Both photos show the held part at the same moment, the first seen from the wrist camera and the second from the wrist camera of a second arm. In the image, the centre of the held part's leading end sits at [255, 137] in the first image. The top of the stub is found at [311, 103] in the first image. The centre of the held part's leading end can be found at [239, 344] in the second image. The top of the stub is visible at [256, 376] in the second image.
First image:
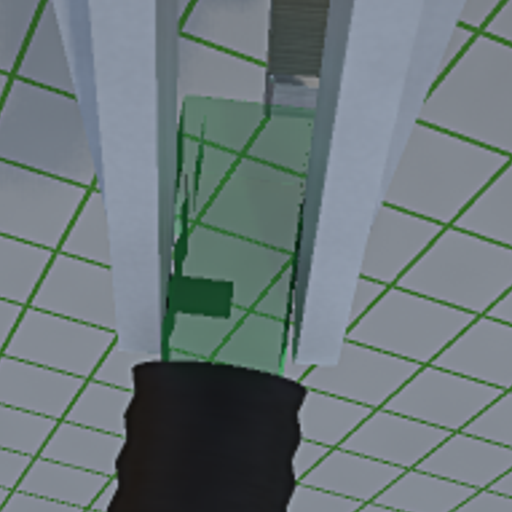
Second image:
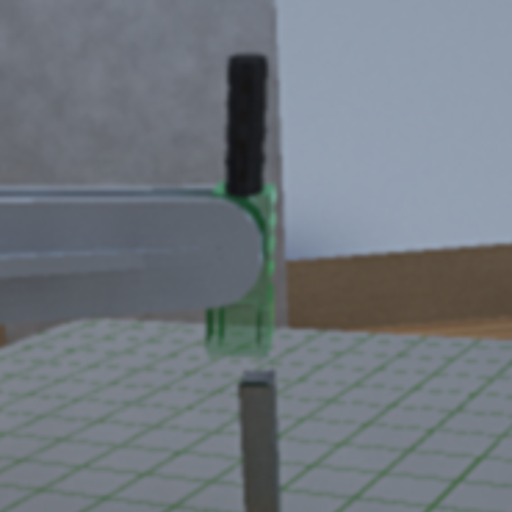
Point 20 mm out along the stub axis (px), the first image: [306, 230]
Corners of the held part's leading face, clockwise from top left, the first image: [183, 92], [334, 109], [323, 178], [183, 162]
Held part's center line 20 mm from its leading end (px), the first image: [234, 279]
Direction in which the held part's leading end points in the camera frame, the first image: [0.14, -0.91, 0.40]
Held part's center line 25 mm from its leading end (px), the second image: [243, 227]
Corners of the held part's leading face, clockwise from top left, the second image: [213, 331], [272, 334], [268, 358], [205, 355]
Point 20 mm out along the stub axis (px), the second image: [252, 285]
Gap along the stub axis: 8.7 mm
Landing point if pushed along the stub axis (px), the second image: [241, 384]
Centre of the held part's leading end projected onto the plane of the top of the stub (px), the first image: [259, 83]
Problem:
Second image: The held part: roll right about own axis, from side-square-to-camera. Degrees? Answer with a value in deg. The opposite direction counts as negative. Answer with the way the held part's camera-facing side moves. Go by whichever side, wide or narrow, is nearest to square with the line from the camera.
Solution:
-4
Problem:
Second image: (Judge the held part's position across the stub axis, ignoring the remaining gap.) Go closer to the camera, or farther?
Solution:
Farther.
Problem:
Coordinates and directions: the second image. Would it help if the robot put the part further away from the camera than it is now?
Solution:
Yes
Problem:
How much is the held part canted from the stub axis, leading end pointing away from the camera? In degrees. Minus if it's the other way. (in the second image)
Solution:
4
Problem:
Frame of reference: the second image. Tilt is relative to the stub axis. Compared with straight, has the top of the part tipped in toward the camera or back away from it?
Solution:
It has tipped 4 degrees in toward the camera.
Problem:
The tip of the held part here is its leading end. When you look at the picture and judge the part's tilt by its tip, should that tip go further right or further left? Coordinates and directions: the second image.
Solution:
The tip should go further right.
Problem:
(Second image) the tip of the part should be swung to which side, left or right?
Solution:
right
